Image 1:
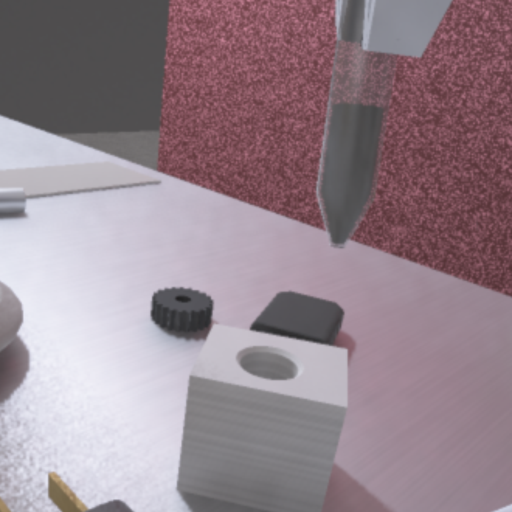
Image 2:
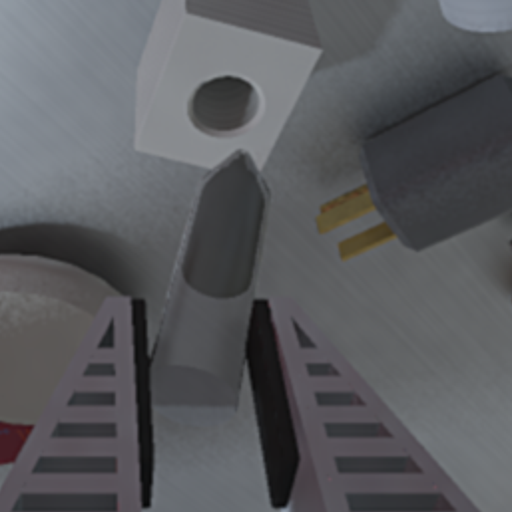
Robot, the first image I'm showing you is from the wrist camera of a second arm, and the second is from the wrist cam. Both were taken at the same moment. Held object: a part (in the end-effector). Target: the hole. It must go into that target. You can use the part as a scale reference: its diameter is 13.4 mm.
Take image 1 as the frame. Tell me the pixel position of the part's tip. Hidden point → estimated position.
(337, 246)
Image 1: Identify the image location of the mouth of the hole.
(269, 362)
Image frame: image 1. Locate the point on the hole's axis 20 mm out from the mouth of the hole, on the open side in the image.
(282, 291)
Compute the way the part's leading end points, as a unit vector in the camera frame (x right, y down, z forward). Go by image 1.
[-0.09, 0.96, 0.25]
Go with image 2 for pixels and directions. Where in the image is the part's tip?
(242, 156)
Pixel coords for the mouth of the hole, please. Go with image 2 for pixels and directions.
(226, 107)
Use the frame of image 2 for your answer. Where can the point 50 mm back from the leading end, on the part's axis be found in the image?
(196, 363)
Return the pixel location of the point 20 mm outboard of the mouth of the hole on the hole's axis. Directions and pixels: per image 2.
(231, 161)
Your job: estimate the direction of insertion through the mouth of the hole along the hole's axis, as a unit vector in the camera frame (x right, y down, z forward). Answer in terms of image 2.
[0.05, -0.63, 0.77]
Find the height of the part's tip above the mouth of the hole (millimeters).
32.4 mm
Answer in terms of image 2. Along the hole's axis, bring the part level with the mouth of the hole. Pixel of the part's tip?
(230, 64)
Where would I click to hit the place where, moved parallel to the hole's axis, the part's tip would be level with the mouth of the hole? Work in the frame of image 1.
(312, 365)
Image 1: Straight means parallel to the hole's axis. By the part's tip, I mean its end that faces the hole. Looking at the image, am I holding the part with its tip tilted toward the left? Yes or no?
No
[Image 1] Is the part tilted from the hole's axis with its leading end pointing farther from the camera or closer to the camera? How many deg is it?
Closer, 11°
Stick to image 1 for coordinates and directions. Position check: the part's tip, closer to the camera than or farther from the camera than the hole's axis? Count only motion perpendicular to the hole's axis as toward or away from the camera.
Farther
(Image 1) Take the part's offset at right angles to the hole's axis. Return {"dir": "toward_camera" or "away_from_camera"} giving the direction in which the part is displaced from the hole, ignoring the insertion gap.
{"dir": "away_from_camera"}
